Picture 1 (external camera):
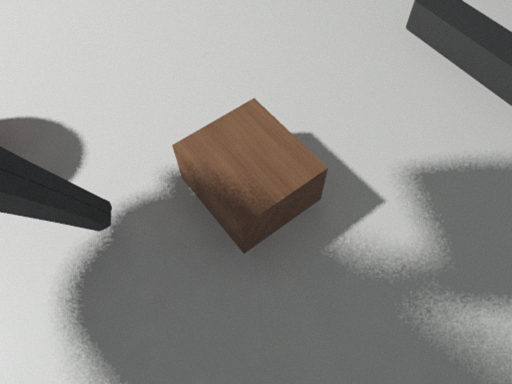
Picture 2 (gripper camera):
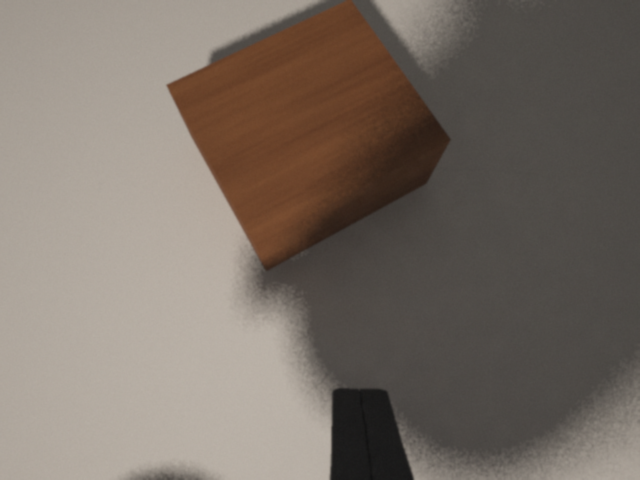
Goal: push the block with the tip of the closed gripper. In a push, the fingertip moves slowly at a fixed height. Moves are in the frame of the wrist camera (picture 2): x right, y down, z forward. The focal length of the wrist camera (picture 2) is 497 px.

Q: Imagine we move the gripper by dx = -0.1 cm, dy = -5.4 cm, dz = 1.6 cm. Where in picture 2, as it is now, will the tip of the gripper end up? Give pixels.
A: [351, 163]

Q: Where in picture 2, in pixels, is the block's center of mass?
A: [307, 138]

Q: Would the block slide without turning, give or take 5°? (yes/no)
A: no
